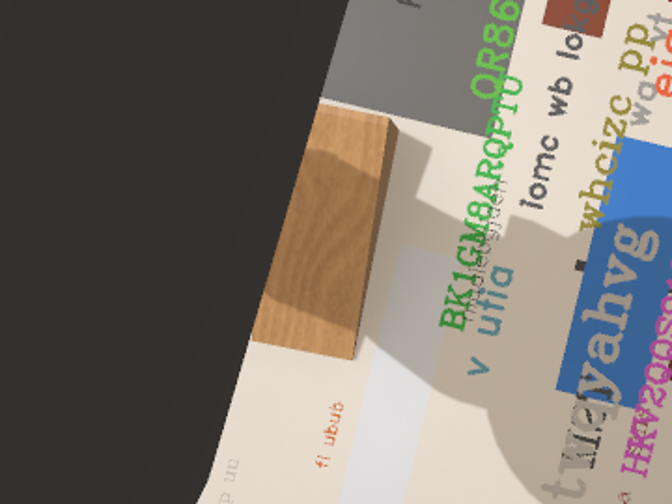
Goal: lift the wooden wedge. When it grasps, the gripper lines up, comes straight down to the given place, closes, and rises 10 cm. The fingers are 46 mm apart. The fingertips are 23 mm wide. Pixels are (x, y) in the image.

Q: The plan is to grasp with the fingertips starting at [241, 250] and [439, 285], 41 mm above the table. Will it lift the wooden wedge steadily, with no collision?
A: No.
